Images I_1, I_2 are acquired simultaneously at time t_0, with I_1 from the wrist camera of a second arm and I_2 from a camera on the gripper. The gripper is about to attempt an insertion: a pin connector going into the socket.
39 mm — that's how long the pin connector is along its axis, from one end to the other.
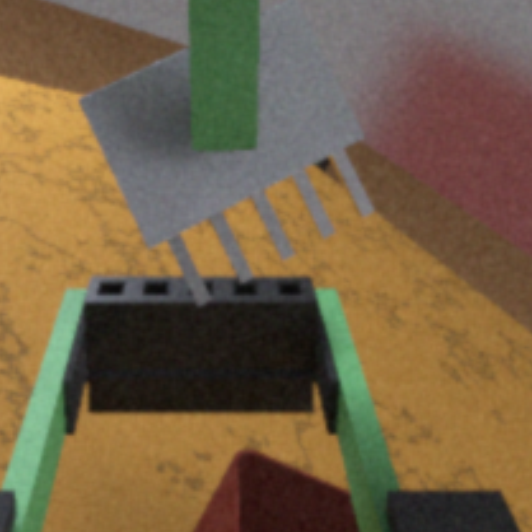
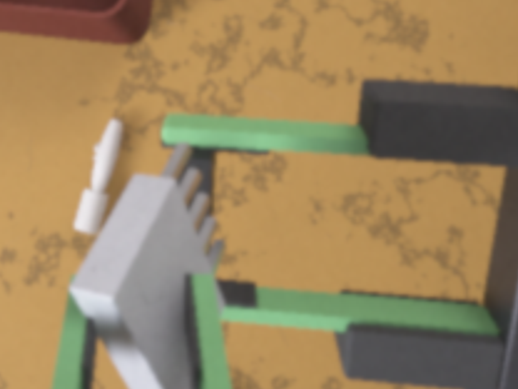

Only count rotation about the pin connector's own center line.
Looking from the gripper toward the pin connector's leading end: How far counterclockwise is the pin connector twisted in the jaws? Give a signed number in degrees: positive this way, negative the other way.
+19.4
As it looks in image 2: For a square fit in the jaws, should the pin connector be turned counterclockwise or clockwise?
Clockwise
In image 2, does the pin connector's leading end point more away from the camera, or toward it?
Away
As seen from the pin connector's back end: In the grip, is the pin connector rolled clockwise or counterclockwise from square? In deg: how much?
Counterclockwise, 19.4°
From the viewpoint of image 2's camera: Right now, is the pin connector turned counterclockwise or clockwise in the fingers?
Counterclockwise
